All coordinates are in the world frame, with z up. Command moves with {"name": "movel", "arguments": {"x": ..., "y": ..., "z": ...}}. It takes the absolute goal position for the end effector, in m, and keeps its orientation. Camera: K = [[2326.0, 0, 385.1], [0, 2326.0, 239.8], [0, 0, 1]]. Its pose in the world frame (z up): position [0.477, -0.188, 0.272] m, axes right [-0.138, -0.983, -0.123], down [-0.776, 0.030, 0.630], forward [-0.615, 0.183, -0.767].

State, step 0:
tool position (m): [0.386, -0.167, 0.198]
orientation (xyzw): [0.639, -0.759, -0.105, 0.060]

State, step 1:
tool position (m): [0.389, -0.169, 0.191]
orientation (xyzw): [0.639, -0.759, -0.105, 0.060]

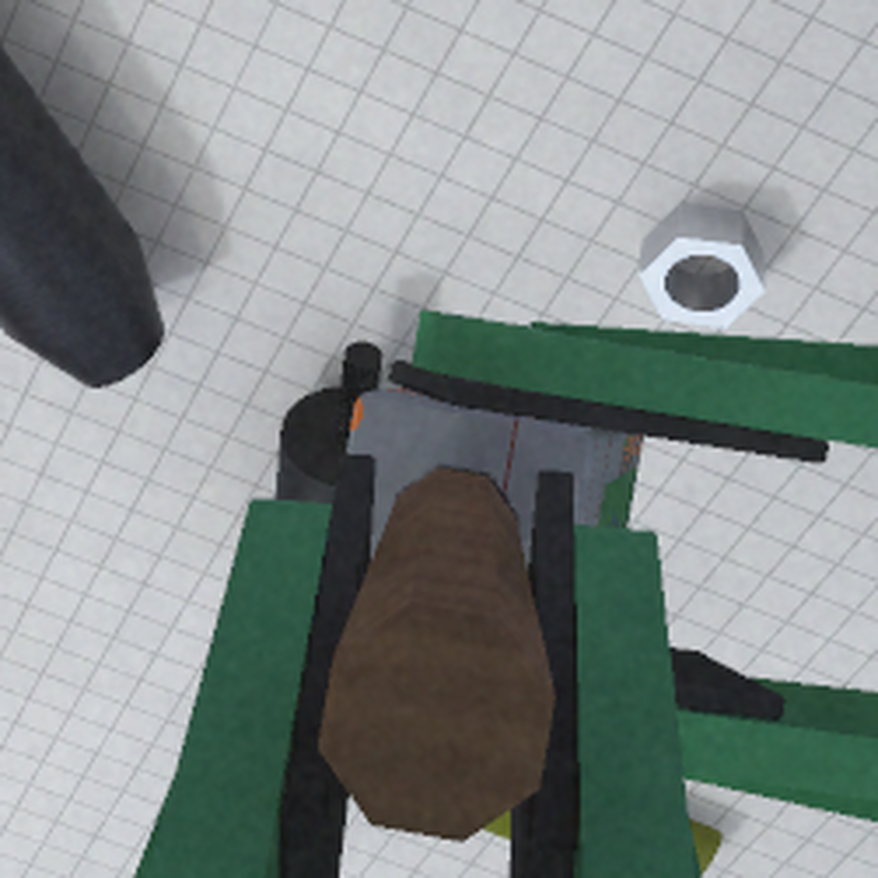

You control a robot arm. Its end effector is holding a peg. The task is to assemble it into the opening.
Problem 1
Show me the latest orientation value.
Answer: [0.639, -0.759, -0.105, 0.060]
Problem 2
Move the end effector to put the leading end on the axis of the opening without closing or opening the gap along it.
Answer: {"name": "movel", "arguments": {"x": 0.389, "y": -0.169, "z": 0.191}}
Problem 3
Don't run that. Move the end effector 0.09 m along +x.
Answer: {"name": "movel", "arguments": {"x": 0.479, "y": -0.169, "z": 0.191}}
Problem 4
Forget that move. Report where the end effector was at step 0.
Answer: [0.386, -0.167, 0.198]
